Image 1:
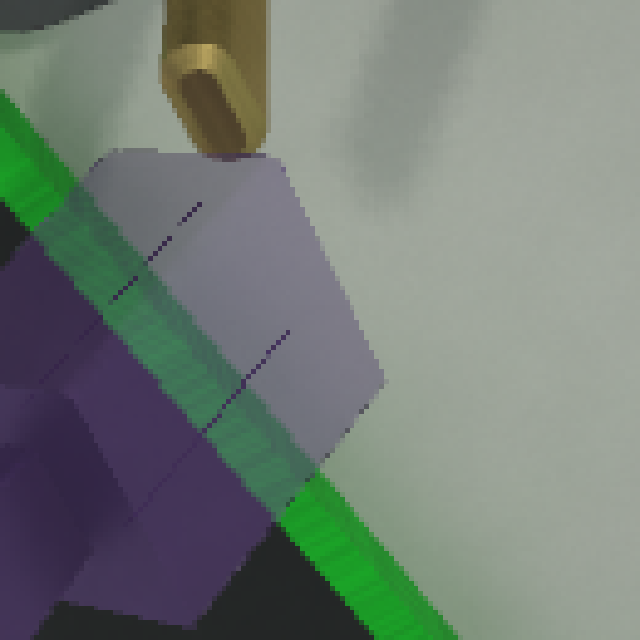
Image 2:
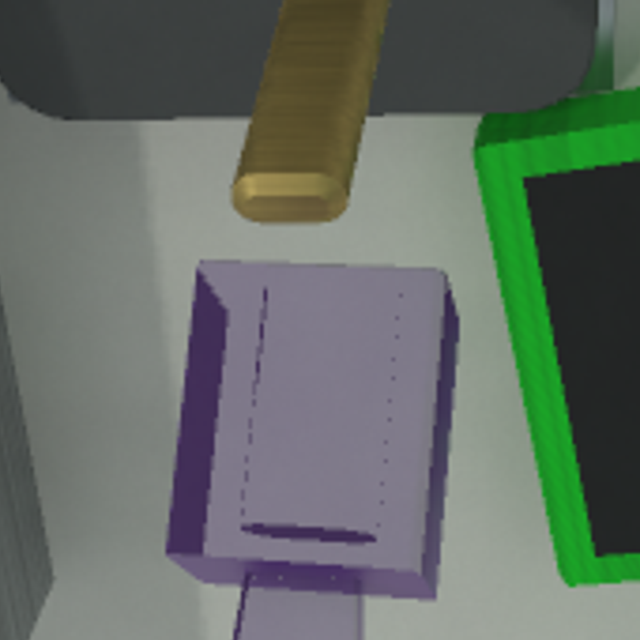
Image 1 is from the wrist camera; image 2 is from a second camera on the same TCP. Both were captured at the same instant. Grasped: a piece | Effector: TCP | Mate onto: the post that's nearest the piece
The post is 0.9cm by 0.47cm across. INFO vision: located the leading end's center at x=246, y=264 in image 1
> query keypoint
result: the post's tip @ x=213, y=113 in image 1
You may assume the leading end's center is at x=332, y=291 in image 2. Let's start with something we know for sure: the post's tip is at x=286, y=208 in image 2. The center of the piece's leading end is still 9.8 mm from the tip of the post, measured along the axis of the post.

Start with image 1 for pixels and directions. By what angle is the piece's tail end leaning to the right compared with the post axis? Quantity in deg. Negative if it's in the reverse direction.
-29.9

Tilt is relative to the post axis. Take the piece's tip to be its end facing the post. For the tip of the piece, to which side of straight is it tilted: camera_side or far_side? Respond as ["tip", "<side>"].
["tip", "camera_side"]

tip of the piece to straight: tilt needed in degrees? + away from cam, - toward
+13.1°

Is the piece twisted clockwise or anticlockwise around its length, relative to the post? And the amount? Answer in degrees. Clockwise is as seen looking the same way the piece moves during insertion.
1.2° clockwise

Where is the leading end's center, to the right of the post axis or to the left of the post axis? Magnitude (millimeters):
2.2 mm right

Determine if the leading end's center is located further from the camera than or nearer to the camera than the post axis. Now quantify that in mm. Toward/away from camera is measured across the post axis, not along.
4.3 mm further

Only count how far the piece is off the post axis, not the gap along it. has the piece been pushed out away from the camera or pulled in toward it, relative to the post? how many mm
pushed out away from the camera, 4.3 mm

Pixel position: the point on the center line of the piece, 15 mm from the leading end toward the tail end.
x=103, y=432

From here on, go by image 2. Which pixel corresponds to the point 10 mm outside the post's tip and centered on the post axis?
x=265, y=294

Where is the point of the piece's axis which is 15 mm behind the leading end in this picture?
x=312, y=498

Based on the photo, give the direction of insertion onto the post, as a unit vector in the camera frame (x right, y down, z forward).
[0.17, -0.73, 0.66]

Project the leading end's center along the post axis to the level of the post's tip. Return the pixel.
x=350, y=206

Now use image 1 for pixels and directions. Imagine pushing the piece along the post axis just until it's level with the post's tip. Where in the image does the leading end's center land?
x=248, y=172
